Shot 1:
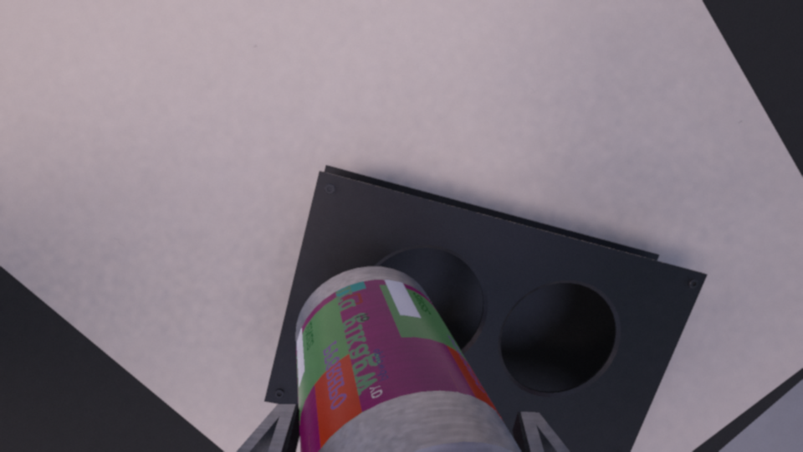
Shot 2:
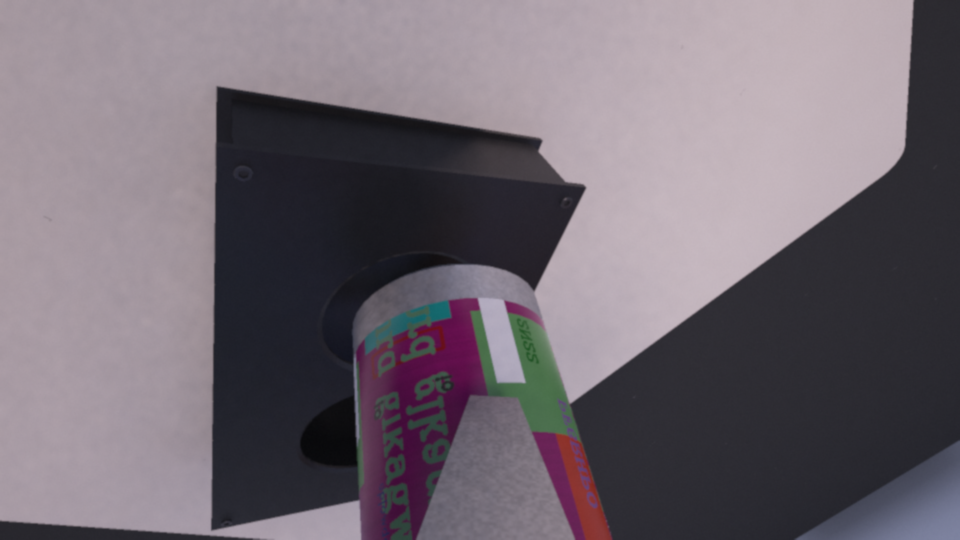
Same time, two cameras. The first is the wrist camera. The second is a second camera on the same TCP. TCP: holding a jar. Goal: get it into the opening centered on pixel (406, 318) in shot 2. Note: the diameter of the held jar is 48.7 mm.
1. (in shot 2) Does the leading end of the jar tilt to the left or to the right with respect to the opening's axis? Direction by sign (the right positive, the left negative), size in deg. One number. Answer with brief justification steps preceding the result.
Leading end at [446, 317]
20 mm back along its center line: [458, 385]
If it were straight, that would be at [471, 376]
The difference has a component of 15.9 px to the left
At about 4.17 px/mm, that's 15.9 / 4.17 = 3.8 mm
Its back end leans asin(3.8 / 20) = 11° that way, so its leading end points to the right
Final answer: 11
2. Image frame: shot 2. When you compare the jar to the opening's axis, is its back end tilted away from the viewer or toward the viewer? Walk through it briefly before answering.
Leading end at [446, 317]
20 mm back along its center line: [458, 385]
If it were straight, that would be at [471, 376]
The difference has a component of 5.5 px away from the viewer
At about 2.26 px/mm, that's 5.5 / 2.26 = 2.4 mm
Its back end leans asin(2.4 / 20) = 7° that way, so its leading end points toward the viewer
Final answer: away
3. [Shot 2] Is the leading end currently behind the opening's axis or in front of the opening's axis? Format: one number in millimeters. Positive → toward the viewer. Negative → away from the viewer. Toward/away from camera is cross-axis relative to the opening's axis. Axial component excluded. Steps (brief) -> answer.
Shot 2: leading end at [446, 317], opening at [406, 318]
Shot 1: leading end at [365, 325], opening at [422, 309]
Let g be the gap along the axis, d the offset away from shot 2's camera, and s the offset to the right in shot 2
s ≈ 10.9 mm
In shot 2 it looks 3.2 mm out along the axis: 0.75 g + 0.66 d - 0.03 s = 3.2
In shot 1 it looks -21.0 mm across the axis (right is positive): 1.0 d + 0.09 s = -21.0
Solving: g = 24.0 mm, d = -22.0 mm
Final answer: 22.0
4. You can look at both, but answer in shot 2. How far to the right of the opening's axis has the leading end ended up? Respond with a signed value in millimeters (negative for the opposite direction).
10.9
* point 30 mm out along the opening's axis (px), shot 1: [434, 344]
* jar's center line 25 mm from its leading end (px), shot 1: [380, 372]
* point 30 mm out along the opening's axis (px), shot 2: [433, 392]
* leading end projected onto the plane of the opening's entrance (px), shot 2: [421, 260]
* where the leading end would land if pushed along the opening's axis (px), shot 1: [365, 299]
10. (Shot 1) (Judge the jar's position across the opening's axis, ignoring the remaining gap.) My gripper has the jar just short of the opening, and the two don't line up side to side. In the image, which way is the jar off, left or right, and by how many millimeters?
Left, 22.7 mm
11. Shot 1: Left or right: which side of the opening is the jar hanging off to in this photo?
left
